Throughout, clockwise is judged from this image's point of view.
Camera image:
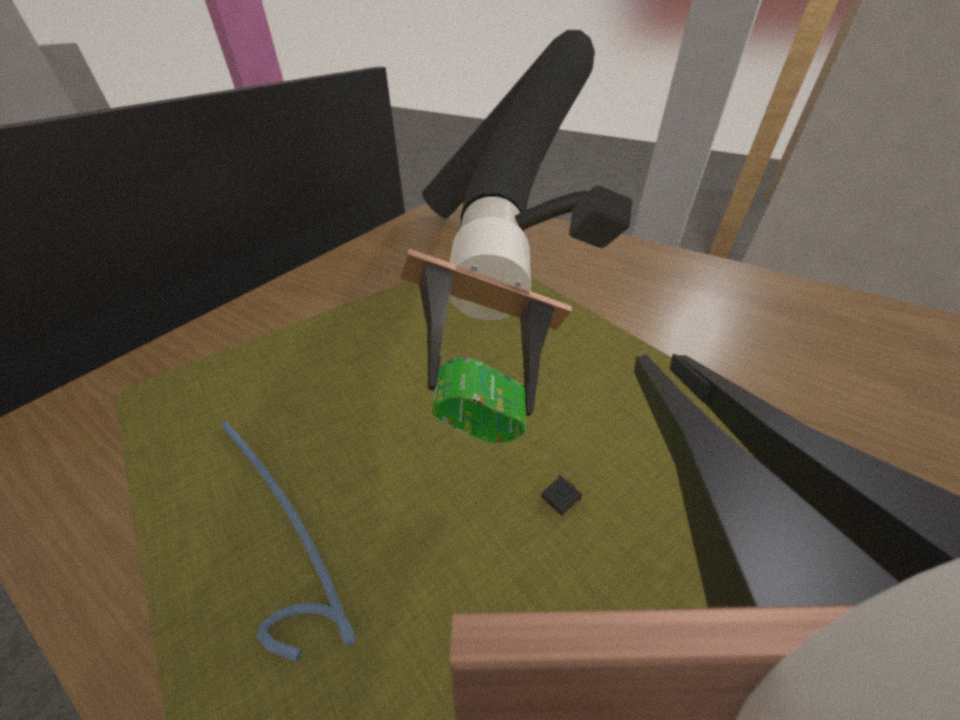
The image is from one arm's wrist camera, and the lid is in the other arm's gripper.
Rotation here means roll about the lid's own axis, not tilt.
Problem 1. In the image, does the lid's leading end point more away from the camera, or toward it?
toward

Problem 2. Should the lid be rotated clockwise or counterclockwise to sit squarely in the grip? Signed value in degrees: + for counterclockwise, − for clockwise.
+15
